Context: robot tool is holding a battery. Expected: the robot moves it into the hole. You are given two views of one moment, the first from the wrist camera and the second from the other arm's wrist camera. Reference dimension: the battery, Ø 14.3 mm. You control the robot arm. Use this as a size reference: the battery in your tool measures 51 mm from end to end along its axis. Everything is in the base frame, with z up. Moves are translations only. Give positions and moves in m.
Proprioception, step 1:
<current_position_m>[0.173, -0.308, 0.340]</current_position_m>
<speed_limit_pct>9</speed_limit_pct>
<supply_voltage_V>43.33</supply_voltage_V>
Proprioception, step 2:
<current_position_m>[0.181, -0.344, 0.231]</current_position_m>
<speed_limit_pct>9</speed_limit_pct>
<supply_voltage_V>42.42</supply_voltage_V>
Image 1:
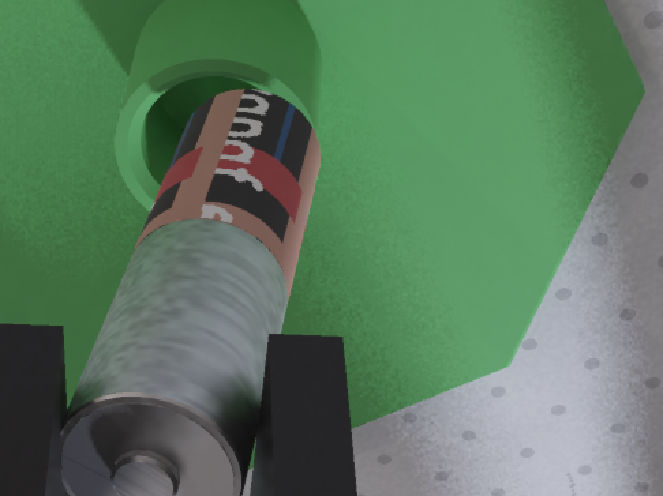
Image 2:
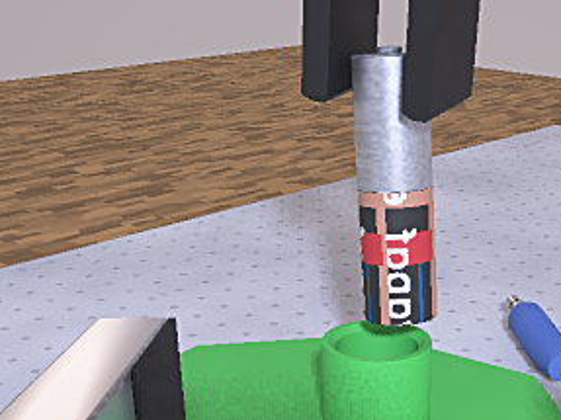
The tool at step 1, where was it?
[0.173, -0.308, 0.340]
